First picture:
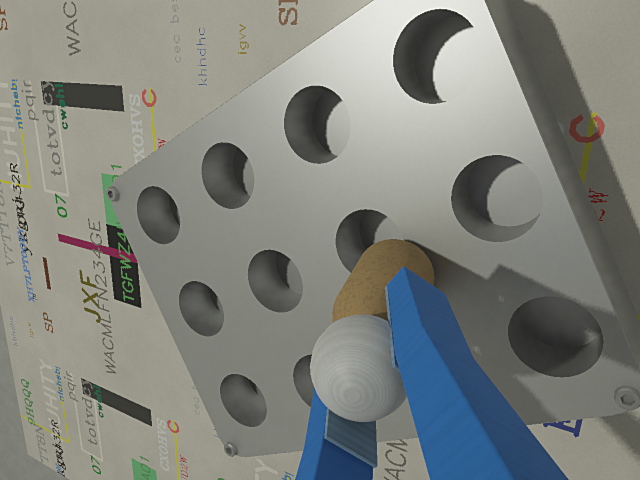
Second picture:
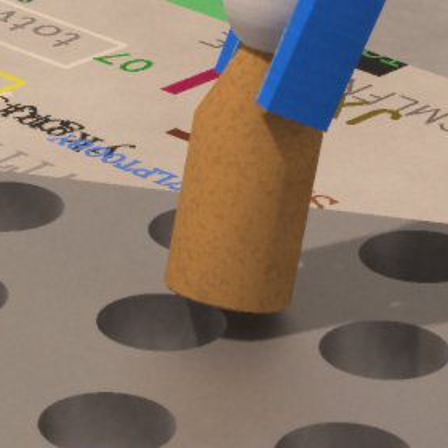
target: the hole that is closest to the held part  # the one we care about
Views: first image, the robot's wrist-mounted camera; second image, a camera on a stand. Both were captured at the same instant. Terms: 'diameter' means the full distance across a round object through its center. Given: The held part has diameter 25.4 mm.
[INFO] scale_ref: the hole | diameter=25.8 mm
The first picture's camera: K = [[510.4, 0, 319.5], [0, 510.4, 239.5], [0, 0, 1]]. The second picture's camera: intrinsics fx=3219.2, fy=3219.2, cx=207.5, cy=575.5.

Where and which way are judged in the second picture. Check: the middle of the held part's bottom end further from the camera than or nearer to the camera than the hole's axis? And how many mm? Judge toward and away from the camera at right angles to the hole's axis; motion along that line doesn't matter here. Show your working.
The second picture: leading end at (226, 294), hole at (161, 321)
The first picture: leading end at (394, 276), hole at (369, 246)
Let g be the gap along the axis, d the offset away from the second picture's camera, and s the offset to the right in the second picture
s ≈ 12.7 mm
In the second picture it looks 5.8 mm out along the axis: 0.9 g + 0.44 d = 5.8
In the first picture it looks -1.6 mm out along the axis: 0.49 g - 0.87 d - 0.01 s = -1.6
Solving: g = 4.4 mm, d = 4.2 mm
Answer: further, 4.2 mm

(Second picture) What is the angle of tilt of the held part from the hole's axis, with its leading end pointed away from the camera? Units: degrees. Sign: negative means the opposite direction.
-12
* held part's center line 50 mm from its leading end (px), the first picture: (369, 347)
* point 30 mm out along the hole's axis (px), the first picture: (326, 274)
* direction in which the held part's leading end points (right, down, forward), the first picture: [0.26, -0.27, 0.93]
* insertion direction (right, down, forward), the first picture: [0.49, -0.26, 0.83]
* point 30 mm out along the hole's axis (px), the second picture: (165, 181)
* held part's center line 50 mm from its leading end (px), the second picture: (273, 44)
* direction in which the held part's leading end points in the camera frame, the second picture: [-0.18, 0.93, 0.32]
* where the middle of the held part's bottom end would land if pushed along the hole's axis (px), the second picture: (226, 314)
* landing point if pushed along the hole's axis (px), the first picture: (399, 271)

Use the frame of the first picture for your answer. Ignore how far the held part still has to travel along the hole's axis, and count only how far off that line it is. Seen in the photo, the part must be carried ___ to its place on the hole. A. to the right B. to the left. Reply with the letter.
B

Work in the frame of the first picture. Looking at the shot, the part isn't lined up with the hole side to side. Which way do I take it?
Left
